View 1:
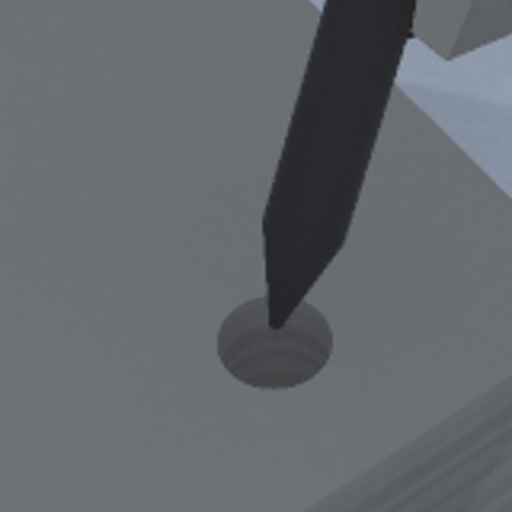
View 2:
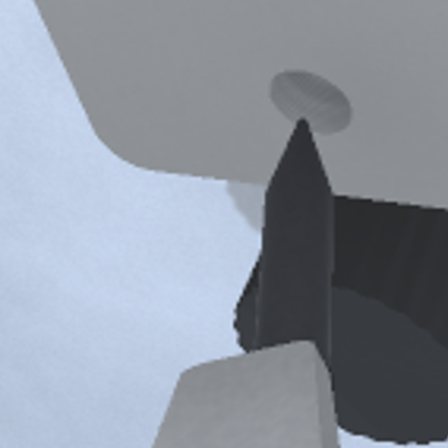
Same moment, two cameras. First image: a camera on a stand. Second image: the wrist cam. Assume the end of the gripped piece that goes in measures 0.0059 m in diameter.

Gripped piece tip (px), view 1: (275, 325)
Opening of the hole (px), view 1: (274, 342)
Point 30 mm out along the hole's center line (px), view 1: (259, 67)
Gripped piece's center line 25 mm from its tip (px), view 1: (360, 40)
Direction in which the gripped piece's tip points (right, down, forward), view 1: [-0.23, 0.70, 0.68]
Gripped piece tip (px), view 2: (302, 121)
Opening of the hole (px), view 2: (310, 102)
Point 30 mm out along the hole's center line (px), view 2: (171, 402)
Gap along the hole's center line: 2 mm
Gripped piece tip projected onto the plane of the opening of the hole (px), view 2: (310, 103)
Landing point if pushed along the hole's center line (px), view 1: (276, 343)
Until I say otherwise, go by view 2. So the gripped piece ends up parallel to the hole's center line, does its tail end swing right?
No
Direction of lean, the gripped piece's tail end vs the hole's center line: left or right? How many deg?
Right, 16°
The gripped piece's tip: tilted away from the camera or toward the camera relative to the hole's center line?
Away
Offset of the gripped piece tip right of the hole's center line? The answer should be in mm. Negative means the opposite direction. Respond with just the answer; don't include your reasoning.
0
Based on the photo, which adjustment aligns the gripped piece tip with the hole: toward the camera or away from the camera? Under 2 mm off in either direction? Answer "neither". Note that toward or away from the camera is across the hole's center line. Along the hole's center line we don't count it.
neither
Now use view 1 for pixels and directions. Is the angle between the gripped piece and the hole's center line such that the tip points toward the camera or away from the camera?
Toward
